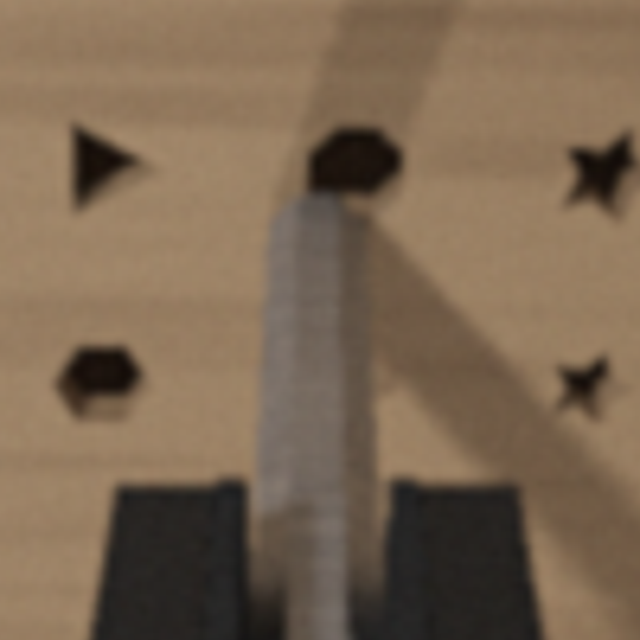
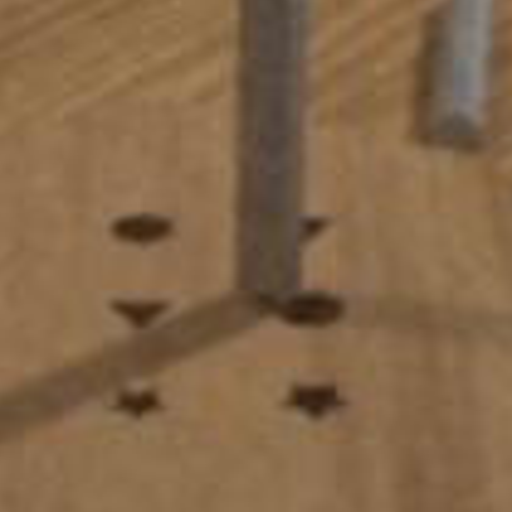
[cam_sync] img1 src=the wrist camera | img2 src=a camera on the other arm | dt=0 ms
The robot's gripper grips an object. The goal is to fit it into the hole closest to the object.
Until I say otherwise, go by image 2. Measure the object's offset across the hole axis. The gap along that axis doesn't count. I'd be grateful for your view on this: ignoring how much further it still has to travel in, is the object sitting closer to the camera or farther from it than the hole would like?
farther
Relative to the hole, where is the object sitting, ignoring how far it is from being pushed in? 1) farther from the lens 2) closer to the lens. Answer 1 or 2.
1
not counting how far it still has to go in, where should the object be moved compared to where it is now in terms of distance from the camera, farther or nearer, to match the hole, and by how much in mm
nearer, 2.8 mm
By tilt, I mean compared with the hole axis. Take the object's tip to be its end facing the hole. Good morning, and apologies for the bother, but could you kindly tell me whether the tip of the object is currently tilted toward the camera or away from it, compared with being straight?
Toward
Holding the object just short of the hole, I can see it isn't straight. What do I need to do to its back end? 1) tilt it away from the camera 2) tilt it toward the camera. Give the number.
2
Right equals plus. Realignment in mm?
4.7 mm
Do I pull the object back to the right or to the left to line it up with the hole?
right
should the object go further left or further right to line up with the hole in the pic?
further right
